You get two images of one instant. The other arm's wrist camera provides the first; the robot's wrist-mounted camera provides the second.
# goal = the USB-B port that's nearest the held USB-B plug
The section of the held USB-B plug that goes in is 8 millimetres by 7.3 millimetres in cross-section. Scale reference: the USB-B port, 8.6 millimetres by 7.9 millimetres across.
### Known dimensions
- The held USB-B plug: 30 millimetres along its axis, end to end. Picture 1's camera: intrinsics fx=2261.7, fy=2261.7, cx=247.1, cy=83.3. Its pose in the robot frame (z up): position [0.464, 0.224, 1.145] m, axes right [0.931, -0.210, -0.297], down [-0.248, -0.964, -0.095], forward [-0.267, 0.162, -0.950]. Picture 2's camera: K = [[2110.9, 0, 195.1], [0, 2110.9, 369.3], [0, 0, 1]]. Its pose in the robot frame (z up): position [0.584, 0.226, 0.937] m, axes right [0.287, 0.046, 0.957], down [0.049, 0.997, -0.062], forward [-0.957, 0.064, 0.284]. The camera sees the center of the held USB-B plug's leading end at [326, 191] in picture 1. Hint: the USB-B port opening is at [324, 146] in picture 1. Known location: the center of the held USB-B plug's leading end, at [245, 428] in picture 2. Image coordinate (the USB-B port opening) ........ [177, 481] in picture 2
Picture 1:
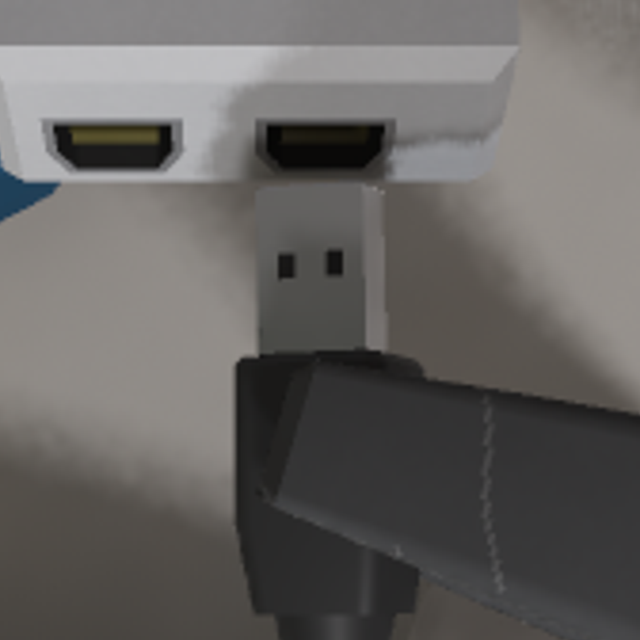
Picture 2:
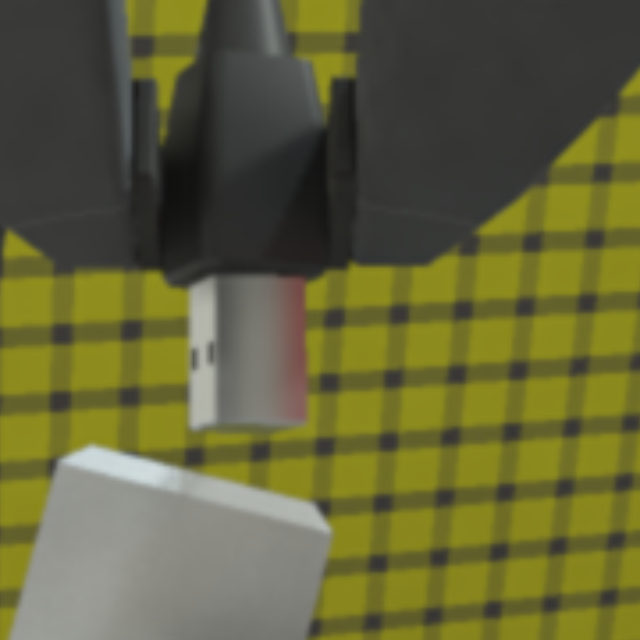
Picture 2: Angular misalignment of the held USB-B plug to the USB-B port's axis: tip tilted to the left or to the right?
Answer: Right
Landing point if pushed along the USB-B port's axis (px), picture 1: [325, 122]
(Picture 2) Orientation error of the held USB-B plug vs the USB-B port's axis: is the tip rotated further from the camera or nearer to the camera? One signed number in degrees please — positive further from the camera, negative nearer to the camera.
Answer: 0
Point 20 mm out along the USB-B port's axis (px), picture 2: [241, 242]
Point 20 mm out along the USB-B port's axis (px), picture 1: [328, 404]
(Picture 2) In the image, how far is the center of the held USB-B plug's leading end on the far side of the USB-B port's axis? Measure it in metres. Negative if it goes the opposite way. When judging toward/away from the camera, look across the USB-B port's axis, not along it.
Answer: -0.0001
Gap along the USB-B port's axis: 0.0054 m
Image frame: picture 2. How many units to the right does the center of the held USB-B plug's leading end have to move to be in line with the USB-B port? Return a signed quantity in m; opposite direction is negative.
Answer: -0.0041
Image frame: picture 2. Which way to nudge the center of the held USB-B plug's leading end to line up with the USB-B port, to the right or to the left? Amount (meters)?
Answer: Left, 0.0041 m
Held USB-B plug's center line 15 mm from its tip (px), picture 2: [244, 244]
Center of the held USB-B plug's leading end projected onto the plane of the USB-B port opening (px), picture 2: [228, 494]
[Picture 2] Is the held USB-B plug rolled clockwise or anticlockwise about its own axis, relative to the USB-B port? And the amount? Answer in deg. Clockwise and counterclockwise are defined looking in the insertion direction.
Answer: Anticlockwise, 22°
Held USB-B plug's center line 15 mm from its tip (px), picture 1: [330, 401]
